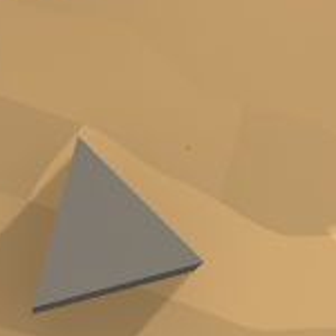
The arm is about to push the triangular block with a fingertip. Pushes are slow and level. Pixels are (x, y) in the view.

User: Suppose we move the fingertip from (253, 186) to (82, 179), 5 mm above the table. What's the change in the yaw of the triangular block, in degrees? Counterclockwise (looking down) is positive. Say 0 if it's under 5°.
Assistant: 21
